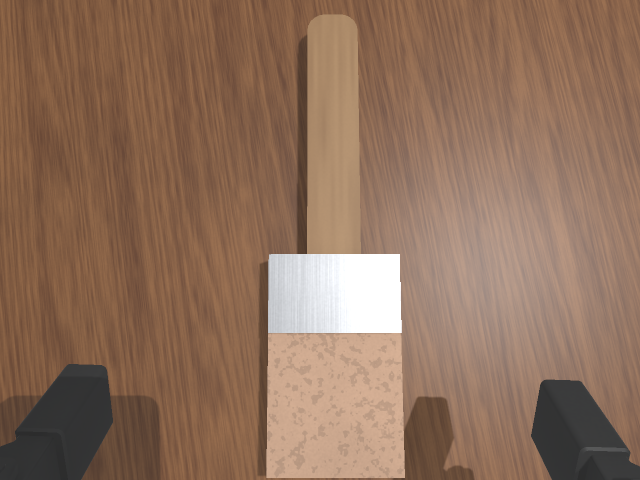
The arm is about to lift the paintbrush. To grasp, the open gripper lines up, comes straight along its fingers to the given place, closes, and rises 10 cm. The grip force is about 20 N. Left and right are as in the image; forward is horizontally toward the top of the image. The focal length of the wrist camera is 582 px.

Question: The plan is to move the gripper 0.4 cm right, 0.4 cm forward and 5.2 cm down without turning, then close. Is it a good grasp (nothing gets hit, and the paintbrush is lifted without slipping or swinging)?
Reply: Yes

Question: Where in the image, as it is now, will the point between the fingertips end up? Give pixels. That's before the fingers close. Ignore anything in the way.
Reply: (333, 373)

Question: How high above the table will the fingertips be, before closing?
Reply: 0.9 cm

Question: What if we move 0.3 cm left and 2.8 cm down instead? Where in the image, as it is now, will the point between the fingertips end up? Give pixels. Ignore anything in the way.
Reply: (312, 391)

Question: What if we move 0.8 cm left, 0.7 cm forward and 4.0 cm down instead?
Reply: (297, 364)

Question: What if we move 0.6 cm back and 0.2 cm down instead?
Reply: (322, 426)
